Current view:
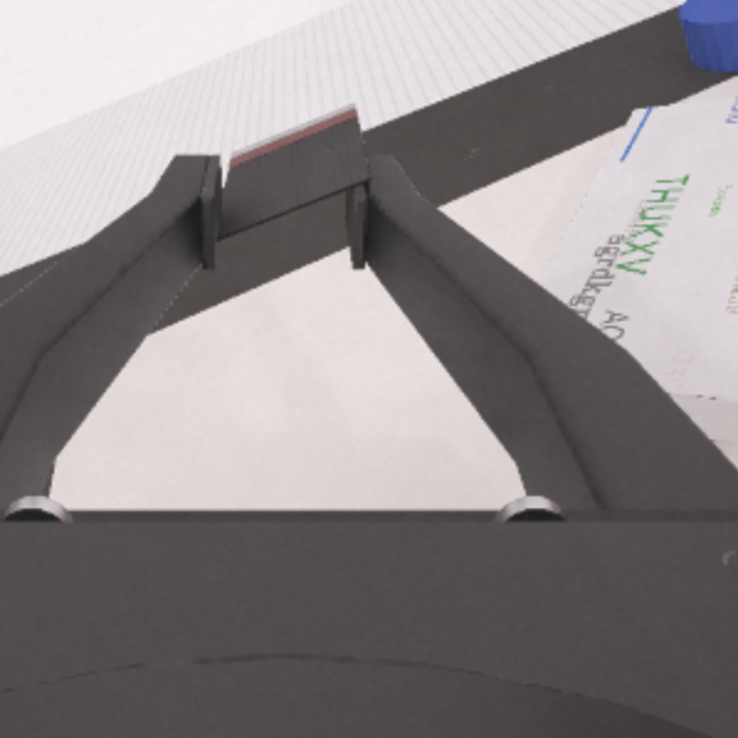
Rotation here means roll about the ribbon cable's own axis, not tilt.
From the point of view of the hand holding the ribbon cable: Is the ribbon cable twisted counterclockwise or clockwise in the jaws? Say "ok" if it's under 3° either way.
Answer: counterclockwise

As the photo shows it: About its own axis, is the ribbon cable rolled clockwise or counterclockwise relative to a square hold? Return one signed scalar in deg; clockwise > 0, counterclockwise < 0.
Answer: -23

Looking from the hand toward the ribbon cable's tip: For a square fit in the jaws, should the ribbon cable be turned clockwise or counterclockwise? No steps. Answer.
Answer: clockwise

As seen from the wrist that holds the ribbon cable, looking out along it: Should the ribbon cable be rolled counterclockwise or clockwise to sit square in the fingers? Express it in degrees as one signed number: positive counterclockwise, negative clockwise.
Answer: -23
